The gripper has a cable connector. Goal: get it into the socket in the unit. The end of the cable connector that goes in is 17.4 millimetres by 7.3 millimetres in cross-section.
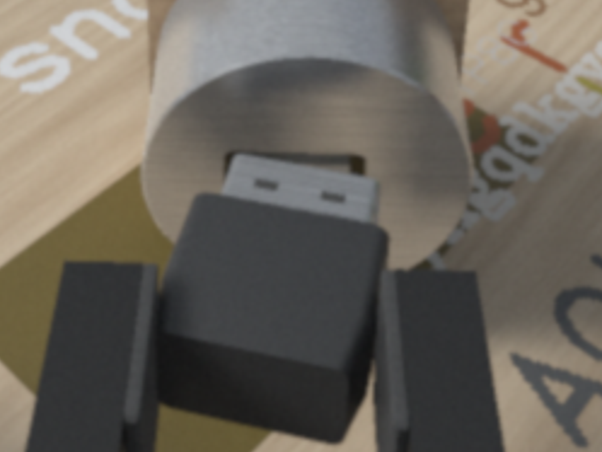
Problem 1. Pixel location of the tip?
[305, 188]
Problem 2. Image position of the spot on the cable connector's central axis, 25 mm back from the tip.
[254, 370]
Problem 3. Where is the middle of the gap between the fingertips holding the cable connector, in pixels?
[268, 328]
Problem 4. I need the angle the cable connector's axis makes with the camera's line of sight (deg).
45°
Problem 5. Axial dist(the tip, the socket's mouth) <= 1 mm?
no
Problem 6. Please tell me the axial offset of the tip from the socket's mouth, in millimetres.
9.7 mm
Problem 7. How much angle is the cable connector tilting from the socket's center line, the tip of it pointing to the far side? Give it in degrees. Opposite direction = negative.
+3
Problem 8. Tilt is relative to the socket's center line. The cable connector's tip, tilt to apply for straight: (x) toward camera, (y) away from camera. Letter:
x
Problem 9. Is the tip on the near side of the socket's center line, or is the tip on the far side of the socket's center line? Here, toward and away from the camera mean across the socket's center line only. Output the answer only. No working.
near side
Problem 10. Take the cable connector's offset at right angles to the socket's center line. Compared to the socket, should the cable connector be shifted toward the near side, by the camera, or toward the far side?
Toward the far side, 8.0 mm.
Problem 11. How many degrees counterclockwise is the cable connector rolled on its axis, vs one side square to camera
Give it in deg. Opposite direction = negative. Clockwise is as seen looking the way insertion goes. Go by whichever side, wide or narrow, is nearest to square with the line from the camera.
+10
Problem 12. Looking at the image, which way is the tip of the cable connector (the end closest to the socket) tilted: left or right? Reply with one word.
right
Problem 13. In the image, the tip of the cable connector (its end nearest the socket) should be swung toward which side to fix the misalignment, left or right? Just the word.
left
